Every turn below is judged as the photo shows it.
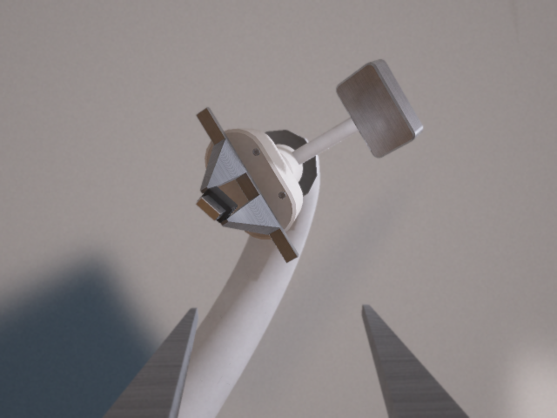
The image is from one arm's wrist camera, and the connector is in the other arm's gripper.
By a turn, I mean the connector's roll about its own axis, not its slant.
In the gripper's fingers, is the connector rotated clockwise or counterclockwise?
Counterclockwise
